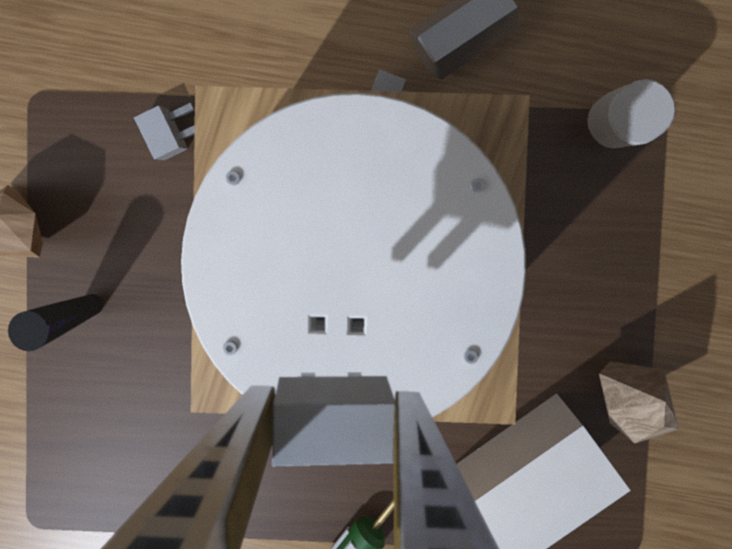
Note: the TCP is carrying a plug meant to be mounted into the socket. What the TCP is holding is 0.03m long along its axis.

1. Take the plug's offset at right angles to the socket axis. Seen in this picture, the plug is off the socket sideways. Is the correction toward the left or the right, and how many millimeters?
Toward the left, 2.9 mm
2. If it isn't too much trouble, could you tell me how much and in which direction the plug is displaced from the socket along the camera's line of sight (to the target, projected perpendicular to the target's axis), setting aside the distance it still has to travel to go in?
7.2 mm away from the camera
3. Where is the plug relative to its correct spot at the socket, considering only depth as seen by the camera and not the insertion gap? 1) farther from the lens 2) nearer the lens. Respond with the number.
1
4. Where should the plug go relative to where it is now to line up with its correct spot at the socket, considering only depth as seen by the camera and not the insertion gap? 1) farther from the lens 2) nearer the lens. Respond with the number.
2
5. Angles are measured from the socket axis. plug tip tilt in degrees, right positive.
-7
